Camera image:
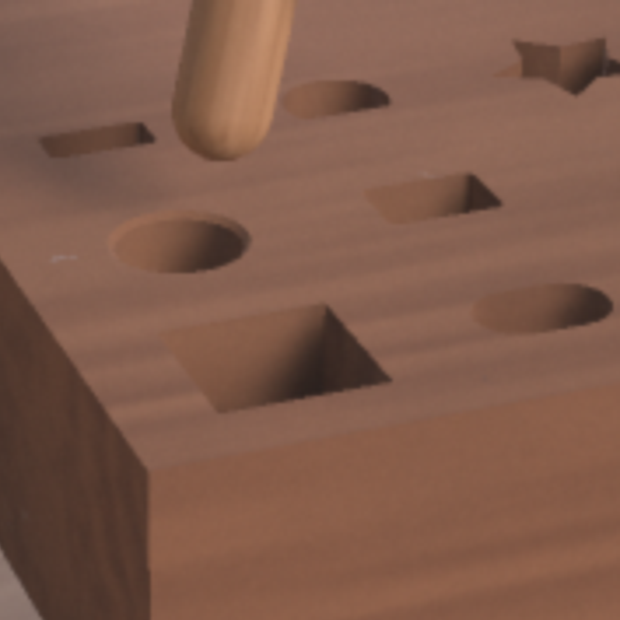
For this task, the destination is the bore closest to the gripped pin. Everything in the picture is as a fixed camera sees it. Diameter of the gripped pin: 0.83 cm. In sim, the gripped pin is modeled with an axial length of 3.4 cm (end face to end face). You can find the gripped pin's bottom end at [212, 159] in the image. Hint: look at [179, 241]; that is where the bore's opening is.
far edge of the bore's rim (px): [179, 213]
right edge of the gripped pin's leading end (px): [234, 163]
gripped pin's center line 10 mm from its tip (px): [237, 36]
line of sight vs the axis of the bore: 64°
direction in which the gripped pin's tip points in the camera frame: [-0.18, 0.91, 0.36]
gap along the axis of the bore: 7 mm
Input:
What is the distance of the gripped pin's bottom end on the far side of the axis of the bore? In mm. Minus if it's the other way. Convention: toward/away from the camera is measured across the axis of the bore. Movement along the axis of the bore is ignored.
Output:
+1
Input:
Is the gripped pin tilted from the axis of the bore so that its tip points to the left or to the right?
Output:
left
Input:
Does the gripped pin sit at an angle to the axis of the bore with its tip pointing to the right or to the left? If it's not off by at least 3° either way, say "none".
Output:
left
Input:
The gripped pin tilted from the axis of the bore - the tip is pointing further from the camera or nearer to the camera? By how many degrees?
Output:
nearer, 15°
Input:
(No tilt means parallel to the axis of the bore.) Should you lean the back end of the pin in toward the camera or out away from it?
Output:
toward
